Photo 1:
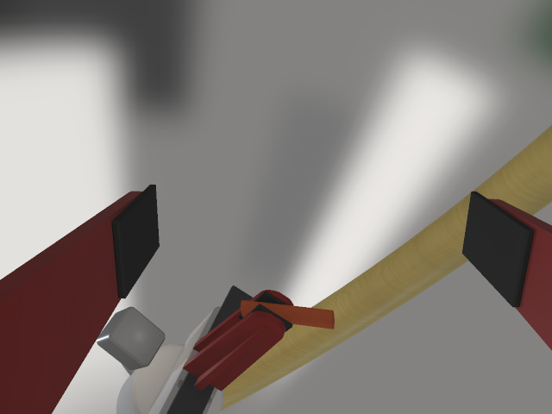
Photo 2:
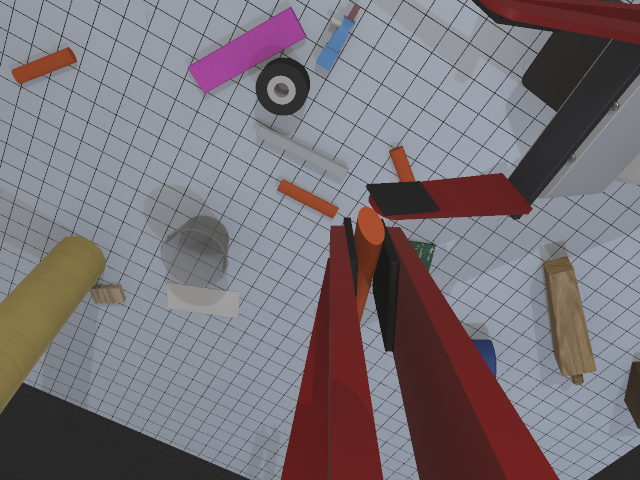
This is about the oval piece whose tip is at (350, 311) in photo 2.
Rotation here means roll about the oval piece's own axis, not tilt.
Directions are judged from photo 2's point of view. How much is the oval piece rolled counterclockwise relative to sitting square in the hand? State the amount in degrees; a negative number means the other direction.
16
